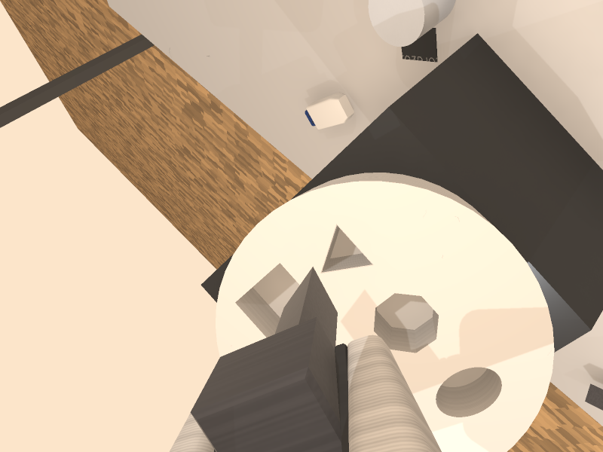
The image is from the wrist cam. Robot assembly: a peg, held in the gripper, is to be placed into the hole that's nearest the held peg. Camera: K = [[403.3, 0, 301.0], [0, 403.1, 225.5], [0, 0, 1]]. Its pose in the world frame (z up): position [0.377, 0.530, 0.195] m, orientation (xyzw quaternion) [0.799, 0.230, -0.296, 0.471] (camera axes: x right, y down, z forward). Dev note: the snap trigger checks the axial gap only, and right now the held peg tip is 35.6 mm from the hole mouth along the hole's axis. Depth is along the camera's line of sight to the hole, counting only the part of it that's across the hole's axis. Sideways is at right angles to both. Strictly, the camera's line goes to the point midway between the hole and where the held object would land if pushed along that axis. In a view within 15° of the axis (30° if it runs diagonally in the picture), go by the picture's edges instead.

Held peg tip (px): (311, 295)
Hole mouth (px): (343, 254)
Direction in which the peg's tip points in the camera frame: [0.12, -0.26, 0.96]
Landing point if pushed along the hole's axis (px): (331, 260)
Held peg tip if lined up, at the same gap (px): (325, 287)
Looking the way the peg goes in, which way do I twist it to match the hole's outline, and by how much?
Counterclockwise, 17°
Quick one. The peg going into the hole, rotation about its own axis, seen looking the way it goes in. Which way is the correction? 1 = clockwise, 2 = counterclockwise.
2
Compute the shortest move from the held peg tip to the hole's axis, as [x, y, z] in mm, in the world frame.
[1.7, 2.8, -3.7]
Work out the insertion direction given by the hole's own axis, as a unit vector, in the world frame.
[-0.20, -0.73, -0.65]
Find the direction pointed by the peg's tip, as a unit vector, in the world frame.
[-0.33, -0.72, -0.61]
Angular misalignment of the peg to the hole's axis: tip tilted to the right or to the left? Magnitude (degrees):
8° left
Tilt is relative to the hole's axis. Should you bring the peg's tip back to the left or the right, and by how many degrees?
The right, 8°
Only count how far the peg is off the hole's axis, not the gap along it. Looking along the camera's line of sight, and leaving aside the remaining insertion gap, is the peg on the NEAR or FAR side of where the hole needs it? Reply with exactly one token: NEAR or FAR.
FAR
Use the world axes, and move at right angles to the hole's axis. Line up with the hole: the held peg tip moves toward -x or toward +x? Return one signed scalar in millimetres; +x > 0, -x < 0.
+1.7
